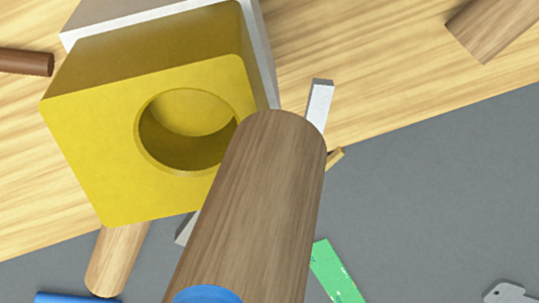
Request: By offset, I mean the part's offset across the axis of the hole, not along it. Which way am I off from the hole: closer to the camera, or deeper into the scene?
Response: Closer to the camera.
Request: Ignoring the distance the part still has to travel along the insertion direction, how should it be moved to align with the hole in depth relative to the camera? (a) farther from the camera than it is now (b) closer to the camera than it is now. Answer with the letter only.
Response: a
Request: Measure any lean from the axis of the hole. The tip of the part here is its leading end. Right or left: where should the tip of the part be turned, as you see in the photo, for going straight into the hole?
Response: left
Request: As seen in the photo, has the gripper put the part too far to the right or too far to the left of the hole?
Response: It has put it too far to the right.
